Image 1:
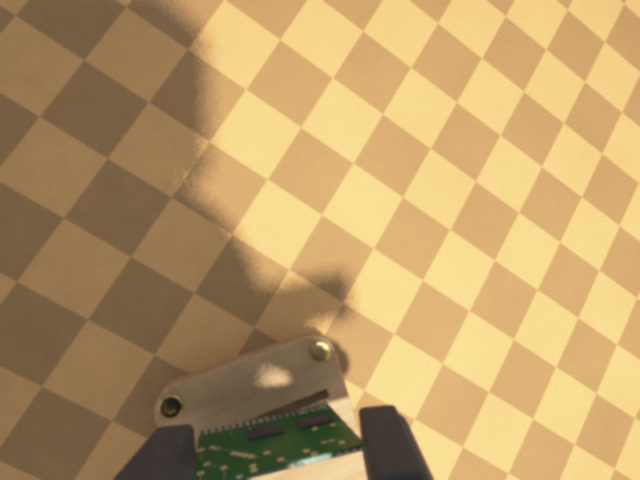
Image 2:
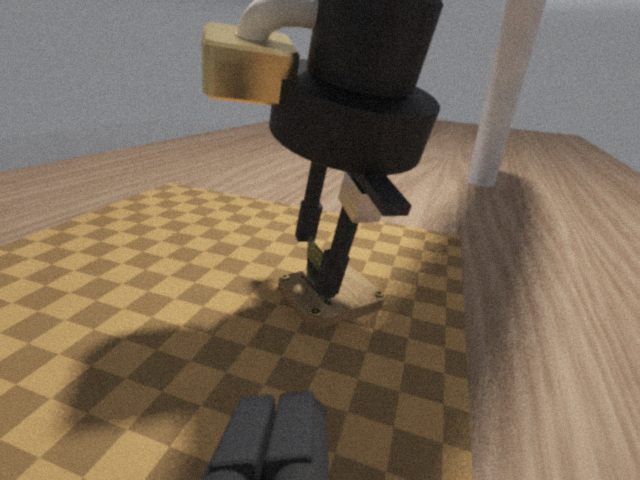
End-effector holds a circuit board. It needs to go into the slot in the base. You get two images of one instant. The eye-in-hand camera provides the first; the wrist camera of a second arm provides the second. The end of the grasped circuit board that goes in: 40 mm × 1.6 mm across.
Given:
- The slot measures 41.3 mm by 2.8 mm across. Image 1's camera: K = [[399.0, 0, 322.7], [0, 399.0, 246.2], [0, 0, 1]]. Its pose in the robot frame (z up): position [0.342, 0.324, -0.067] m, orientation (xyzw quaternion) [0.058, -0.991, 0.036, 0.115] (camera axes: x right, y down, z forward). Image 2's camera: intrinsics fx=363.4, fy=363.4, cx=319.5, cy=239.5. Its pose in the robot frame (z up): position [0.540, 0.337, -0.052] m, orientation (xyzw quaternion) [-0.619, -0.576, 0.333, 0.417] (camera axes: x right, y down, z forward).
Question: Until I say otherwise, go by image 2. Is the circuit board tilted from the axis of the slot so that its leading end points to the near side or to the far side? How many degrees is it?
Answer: Near side, 2°
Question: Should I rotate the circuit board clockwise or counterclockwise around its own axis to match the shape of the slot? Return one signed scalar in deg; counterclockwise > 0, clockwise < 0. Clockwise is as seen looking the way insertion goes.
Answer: 11
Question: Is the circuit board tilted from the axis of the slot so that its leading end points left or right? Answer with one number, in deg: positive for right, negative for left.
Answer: 2
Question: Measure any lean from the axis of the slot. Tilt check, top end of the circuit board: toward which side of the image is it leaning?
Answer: Left
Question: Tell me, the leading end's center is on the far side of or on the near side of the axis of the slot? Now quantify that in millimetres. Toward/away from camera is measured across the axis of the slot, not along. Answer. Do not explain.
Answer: 0 mm
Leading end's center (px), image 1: (266, 419)
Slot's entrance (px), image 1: (266, 417)
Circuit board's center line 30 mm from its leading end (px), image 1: (283, 462)
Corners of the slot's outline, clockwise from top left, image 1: (198, 440), (326, 389), (329, 397), (200, 449)
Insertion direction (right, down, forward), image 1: [-0.23, 0.06, 0.97]
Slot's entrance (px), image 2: (315, 289)
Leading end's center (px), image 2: (315, 288)
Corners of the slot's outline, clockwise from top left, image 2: (300, 275), (303, 275), (332, 304), (328, 305)
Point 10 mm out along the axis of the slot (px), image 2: (316, 277)
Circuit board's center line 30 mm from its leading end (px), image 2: (317, 249)
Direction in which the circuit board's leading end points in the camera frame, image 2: [-0.04, 0.92, 0.40]
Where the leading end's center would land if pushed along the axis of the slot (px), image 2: (315, 289)
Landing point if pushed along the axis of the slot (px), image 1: (266, 418)
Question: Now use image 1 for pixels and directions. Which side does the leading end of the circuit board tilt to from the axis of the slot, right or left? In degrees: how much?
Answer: Left, 2°
